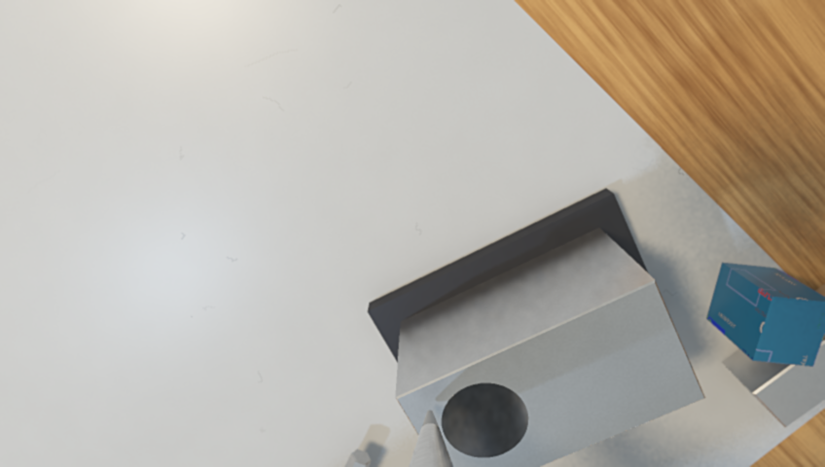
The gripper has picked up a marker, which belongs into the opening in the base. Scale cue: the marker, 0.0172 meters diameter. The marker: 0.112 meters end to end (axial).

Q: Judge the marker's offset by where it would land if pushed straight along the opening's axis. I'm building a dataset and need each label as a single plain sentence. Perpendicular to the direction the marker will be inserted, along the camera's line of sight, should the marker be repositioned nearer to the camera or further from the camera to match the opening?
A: It should be repositioned further from the camera.

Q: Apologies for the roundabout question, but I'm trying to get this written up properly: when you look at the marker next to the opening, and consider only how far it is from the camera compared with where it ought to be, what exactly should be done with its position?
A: Move it farther from the camera

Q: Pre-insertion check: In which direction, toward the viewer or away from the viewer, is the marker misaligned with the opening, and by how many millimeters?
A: Toward the viewer, 7.3 mm

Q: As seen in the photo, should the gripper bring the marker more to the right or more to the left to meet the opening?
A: It should bring it more to the right.

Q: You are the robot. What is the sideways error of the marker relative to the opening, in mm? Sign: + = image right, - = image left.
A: -14.9 mm

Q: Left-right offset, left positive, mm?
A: 14.9 mm

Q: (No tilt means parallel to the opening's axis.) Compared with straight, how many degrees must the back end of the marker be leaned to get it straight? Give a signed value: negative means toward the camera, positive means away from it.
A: -4°

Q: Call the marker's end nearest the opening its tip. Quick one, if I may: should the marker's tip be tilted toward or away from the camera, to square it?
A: Away
